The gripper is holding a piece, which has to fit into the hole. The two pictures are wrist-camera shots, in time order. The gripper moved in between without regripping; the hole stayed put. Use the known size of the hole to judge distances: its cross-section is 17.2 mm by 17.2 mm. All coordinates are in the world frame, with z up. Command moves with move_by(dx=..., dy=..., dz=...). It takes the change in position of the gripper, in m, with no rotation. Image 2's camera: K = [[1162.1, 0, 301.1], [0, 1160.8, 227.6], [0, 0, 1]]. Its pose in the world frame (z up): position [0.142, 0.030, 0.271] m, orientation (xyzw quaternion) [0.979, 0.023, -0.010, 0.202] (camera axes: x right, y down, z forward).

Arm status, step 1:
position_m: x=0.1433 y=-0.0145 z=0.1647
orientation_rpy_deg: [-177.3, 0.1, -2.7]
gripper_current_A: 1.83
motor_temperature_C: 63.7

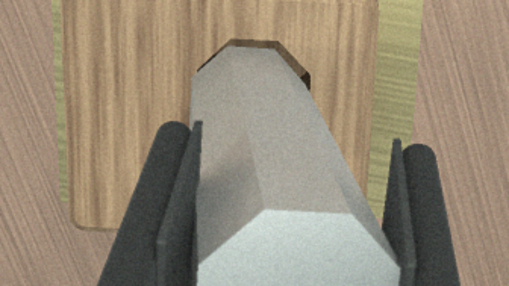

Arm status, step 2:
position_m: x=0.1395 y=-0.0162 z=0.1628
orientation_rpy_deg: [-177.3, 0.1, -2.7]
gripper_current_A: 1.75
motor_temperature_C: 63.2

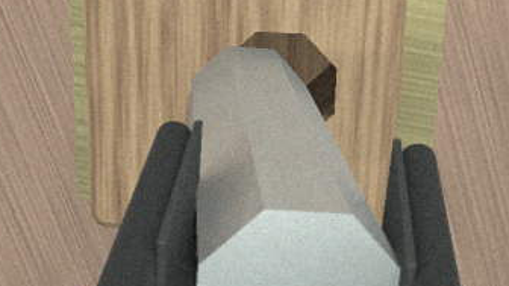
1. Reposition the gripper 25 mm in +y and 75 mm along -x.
move_by(dx=-0.0750, dy=0.0250, dz=0.0000)
